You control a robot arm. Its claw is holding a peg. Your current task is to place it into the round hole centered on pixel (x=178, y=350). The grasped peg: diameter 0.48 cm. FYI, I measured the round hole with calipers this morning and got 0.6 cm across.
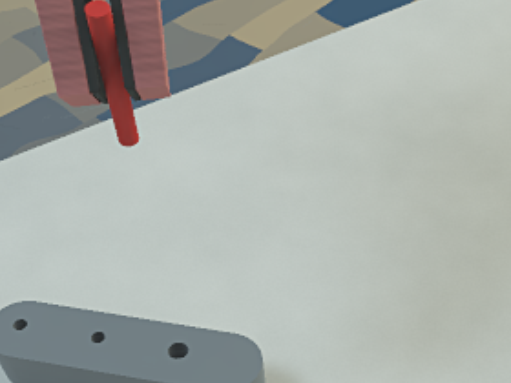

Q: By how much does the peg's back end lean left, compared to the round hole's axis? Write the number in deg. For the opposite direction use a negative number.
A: -1

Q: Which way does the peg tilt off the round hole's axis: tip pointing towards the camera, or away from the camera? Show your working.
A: If it were straight, the peg would be seen about 55° from end-on
It's seen about 48° from end-on
Its back end leans 55 - 48 = 7° towards the camera, so its tip points away from the camera
Final answer: Away

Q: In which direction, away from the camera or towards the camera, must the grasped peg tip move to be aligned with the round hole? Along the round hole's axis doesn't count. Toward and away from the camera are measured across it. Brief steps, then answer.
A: Tip at (128, 138), round hole at (178, 350)
Gap along the axis ≈ 60.5 mm
Pushed straight in, it lands at (175, 322)
Its miss has a component of 27.5 px away from the camera
Scale that way ≈ 2.62 px/mm
Offset = 27.5 / 2.62 = 10.5 mm
Final answer: Towards
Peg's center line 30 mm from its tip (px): (97, 8)
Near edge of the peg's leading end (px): (130, 146)
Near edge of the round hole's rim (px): (180, 358)
